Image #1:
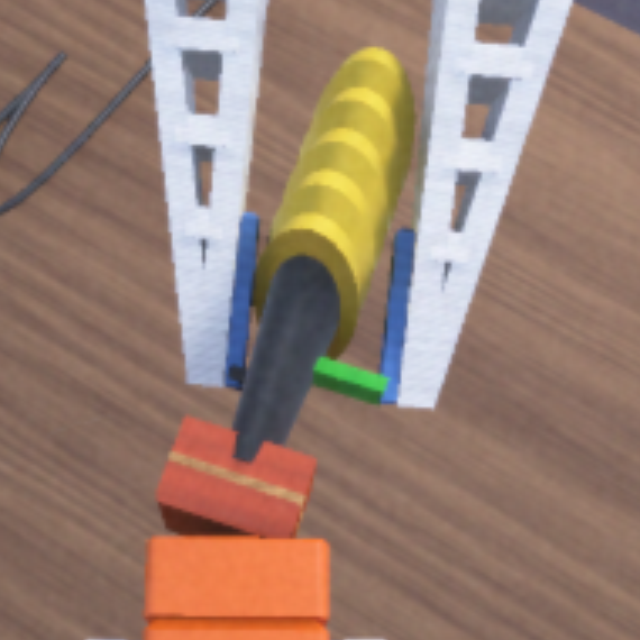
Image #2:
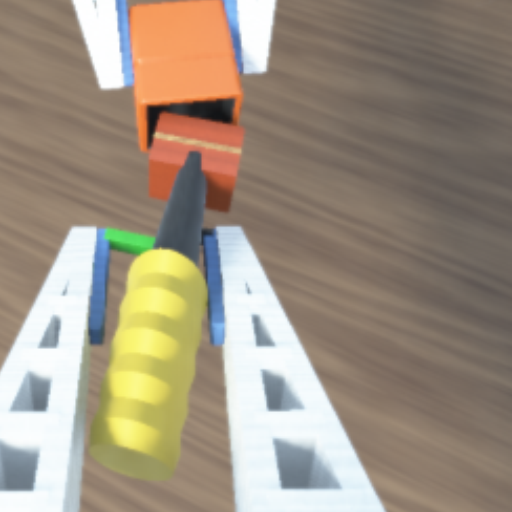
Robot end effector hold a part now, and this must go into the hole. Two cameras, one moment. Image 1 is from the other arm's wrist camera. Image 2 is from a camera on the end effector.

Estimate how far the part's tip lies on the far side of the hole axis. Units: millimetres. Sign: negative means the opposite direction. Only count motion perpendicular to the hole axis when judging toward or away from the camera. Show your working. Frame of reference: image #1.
Image #1: tip at (221, 536), hole at (237, 555)
Image #2: tip at (200, 139), hole at (189, 124)
Let g be the gap along the axis, d the offset away from image #1's camera, and s the offset to the right in image #1
s ≈ -1.8 mm
In image #1 it looks 2.1 mm out along the axis: 0.98 g - 0.2 d = 2.1
In image #2 it looks 3.1 mm out along the axis: 0.86 g + 0.5 d - 0.05 s = 3.1
Solving: g = 2.5 mm, d = 1.7 mm
Final answer: 1.7
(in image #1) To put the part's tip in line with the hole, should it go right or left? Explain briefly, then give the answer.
Tip at (221, 536), hole at (237, 555)
Gap along the axis ≈ 2.5 mm
Pushed straight in, it lands at (221, 558)
Its miss has a component of 16.0 px left
Scale that way ≈ 8.77 px/mm
Offset = 16.0 / 8.77 = 1.8 mm
Final answer: Right
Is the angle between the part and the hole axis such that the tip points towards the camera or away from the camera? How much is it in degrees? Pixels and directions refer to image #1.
0 deg
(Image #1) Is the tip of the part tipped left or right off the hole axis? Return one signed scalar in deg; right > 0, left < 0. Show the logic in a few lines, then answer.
Tip at (221, 536)
50 mm back along its center line: (351, 176)
If it were straight, that would be at (228, 158)
The difference has a component of 123.1 px right
At about 7.72 px/mm, that's 123.1 / 7.72 = 15.9 mm
Its back end leans asin(15.9 / 50) = 19° that way, so its tip points left
Final answer: -19
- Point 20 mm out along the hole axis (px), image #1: (239, 388)
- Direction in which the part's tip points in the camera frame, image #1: [-0.33, 0.89, -0.30]
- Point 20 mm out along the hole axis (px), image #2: (204, 222)
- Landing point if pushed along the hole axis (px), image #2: (198, 128)
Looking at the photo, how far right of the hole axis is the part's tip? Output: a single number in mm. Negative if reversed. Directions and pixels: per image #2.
1.6
